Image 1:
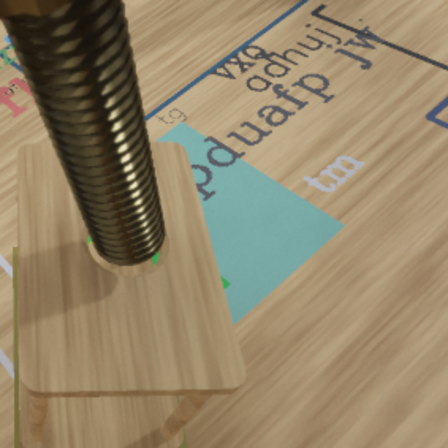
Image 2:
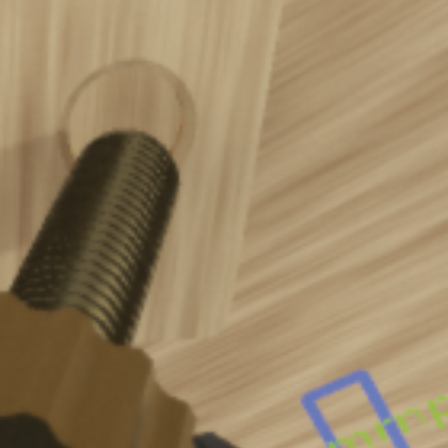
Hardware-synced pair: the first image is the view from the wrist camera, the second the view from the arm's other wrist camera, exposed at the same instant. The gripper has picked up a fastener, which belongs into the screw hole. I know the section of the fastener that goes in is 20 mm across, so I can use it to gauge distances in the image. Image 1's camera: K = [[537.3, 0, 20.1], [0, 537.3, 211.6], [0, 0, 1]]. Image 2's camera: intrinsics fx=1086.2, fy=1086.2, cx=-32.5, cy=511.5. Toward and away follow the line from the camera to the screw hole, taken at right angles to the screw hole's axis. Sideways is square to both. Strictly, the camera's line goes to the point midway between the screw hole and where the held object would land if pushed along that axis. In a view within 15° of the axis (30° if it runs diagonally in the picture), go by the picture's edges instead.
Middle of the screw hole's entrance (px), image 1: (125, 239)
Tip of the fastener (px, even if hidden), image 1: (128, 235)
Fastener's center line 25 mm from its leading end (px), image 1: (112, 180)
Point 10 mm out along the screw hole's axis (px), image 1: (131, 219)
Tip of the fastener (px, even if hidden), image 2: (125, 181)
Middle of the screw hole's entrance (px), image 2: (127, 131)
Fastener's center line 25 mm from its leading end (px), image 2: (101, 241)
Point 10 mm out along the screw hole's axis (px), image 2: (136, 150)
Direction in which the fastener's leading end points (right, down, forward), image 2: [0.27, -0.61, 0.74]
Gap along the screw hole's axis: 10.4 mm
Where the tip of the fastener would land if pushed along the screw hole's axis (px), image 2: (117, 160)
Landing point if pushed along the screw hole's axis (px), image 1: (122, 255)
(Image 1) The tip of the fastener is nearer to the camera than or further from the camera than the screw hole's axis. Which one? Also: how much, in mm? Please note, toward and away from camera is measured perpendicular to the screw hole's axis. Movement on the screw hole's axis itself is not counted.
5.5 mm nearer
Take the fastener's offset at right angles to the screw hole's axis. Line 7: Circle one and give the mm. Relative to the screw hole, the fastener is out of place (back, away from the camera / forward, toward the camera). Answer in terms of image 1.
Forward, toward the camera, 5.5 mm
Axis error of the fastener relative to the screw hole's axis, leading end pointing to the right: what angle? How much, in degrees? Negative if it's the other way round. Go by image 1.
16
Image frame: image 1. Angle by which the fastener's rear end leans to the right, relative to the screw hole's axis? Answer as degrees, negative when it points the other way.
-16
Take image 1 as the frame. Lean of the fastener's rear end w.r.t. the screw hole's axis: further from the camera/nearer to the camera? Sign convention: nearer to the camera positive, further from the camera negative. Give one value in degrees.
8
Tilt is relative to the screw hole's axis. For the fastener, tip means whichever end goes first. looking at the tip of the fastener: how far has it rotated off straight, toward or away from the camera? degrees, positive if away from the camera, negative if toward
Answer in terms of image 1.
+8°
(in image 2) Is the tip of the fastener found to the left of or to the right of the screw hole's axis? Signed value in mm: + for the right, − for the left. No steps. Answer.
-3.8
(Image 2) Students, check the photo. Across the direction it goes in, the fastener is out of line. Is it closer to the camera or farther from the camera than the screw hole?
Farther
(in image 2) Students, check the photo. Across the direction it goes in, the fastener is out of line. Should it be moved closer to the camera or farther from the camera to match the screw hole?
Closer
